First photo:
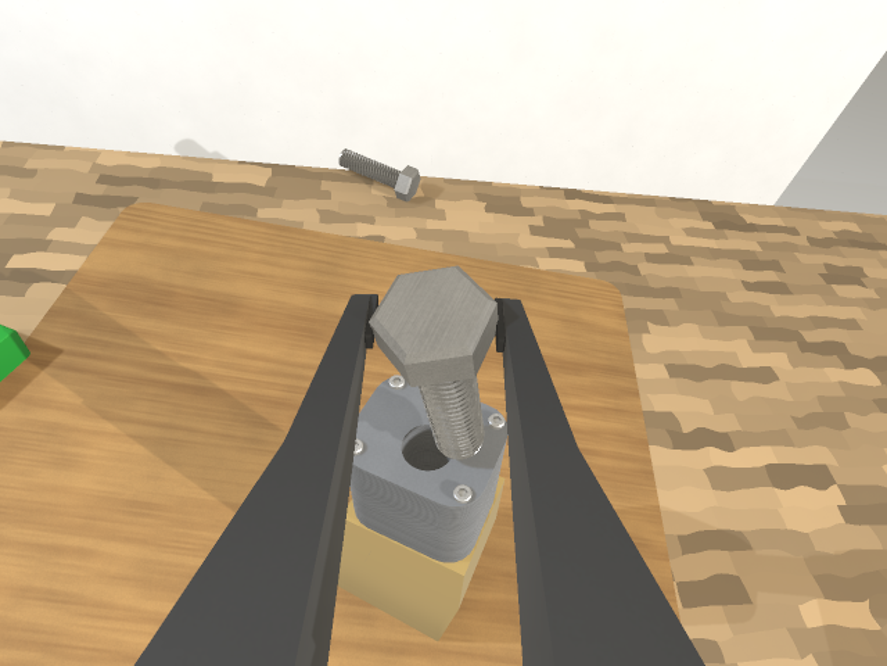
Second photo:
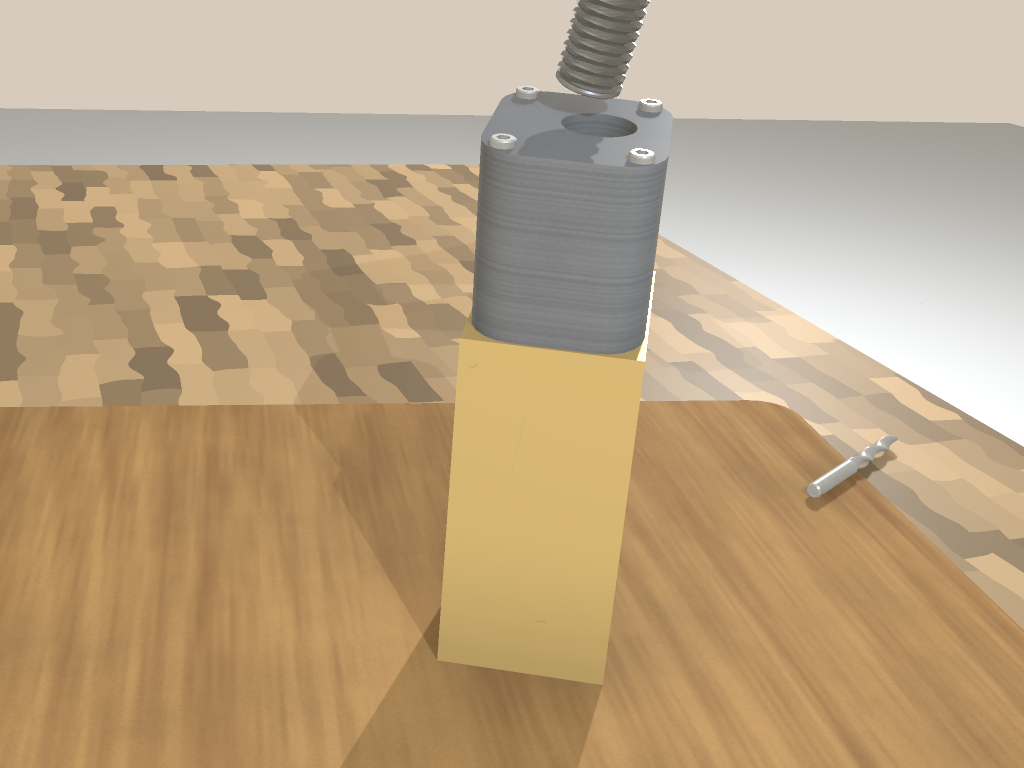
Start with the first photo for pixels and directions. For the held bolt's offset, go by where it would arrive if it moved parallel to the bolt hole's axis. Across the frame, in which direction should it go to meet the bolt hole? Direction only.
left
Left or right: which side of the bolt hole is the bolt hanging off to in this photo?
right
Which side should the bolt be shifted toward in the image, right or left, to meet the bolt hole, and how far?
Left, 10.0 mm
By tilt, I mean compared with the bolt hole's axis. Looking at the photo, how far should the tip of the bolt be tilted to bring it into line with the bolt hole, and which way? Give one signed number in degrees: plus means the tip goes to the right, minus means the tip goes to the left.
-8°
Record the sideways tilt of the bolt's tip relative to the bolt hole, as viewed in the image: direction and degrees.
Right, 8°
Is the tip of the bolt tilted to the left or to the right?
The tip is tilted to the right.
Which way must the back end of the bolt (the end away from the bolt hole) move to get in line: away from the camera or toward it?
Away from the camera
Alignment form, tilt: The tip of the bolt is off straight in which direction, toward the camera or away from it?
The tip is off straight by 9° away from the camera.
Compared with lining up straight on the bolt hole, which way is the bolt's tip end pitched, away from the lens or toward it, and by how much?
Away from the lens, 9°
